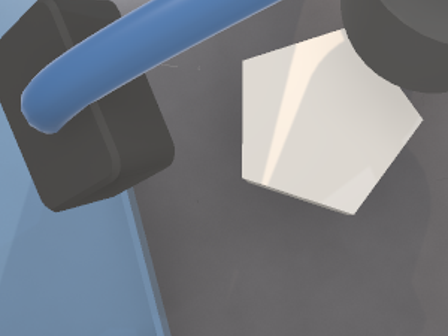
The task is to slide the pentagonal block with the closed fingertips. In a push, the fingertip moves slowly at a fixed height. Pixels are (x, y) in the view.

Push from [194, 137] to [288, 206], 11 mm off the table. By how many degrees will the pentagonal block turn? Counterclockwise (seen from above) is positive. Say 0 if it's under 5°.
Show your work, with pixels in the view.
In the view, it goes mostly right.
The center of mass is at [322, 125].
The push's line passes below the center of mass.
Pushing right, below the center of mass, turns it counterclockwise.
Answer: 34
